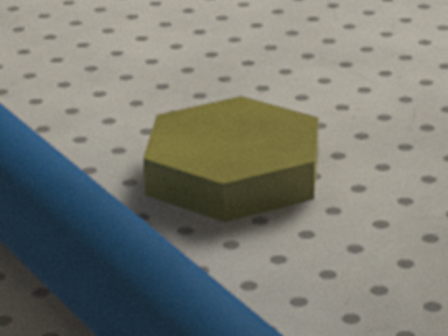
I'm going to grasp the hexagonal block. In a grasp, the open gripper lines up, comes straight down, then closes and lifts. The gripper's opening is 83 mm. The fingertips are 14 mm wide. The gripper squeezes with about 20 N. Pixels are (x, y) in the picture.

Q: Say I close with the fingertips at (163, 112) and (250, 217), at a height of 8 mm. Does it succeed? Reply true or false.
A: true
